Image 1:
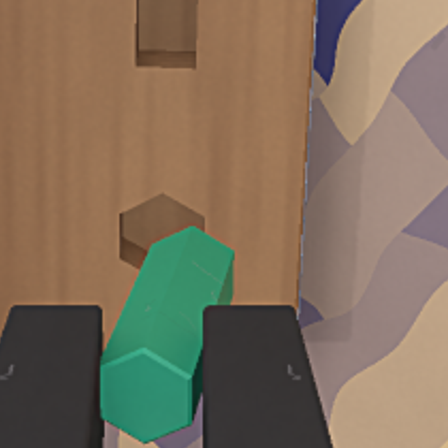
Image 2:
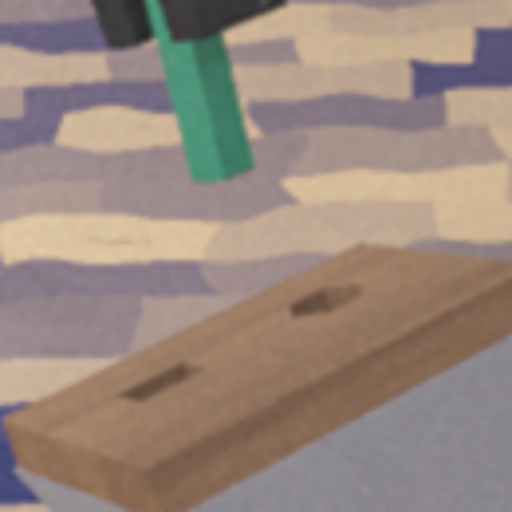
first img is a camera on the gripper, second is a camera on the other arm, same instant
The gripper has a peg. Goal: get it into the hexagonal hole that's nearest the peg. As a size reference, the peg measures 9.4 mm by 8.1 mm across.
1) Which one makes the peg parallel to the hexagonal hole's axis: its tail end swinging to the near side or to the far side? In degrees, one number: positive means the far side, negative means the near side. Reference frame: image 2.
7

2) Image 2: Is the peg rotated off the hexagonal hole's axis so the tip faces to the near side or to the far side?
Far side

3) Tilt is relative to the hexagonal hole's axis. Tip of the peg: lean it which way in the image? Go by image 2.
Right

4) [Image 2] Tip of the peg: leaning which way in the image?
Left

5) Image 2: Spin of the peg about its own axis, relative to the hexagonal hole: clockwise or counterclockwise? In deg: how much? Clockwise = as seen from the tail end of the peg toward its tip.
Counterclockwise, 1°
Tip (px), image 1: x=193, y=267
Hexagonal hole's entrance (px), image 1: x=161, y=237
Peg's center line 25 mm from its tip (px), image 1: x=143, y=398
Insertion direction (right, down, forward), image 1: [0.03, -0.37, 0.93]
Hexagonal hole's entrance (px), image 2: x=326, y=300
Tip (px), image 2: x=222, y=170
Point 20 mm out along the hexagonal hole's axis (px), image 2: x=279, y=153
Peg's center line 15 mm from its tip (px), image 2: x=195, y=58
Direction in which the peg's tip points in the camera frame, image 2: [0.20, 0.94, 0.29]
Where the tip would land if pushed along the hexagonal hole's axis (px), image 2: x=270, y=317
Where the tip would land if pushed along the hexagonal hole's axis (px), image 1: x=197, y=186
